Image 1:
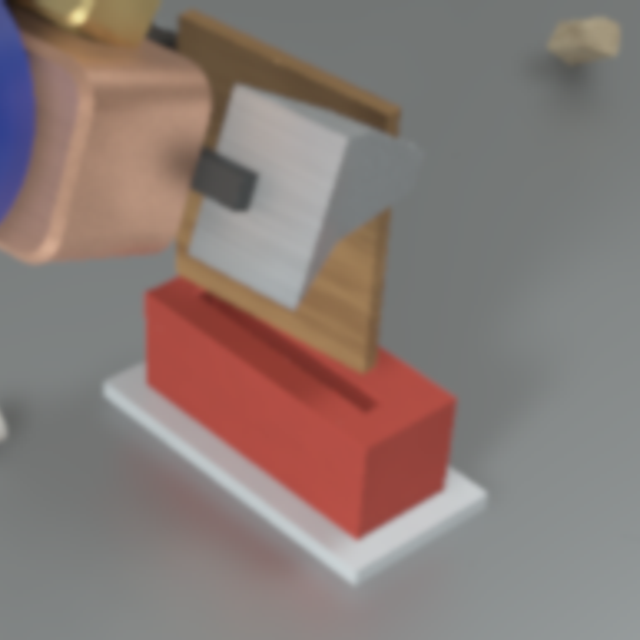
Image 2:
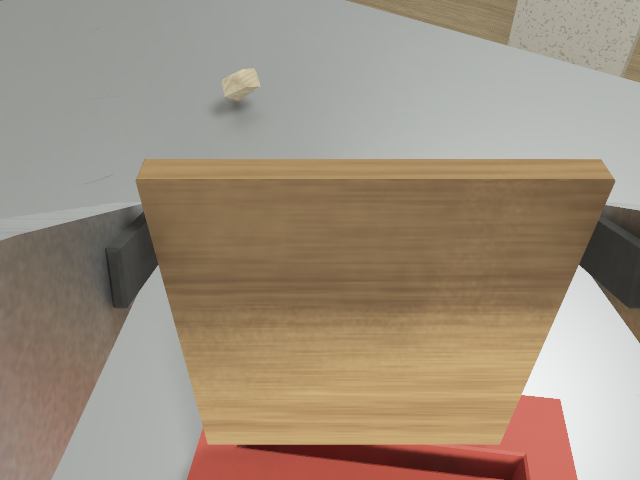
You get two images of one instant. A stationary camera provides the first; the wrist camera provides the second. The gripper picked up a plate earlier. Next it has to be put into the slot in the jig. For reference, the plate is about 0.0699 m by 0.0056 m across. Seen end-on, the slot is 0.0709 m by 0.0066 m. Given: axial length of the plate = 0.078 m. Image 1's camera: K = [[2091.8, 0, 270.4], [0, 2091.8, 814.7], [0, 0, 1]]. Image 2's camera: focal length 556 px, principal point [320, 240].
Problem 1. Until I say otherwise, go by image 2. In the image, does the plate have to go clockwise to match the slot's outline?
Yes.

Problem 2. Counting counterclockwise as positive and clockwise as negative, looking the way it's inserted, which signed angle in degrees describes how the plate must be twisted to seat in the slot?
-7.3°

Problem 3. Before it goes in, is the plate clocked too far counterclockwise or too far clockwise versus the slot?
counterclockwise

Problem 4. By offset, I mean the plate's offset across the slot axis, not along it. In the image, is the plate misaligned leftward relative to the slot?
Yes
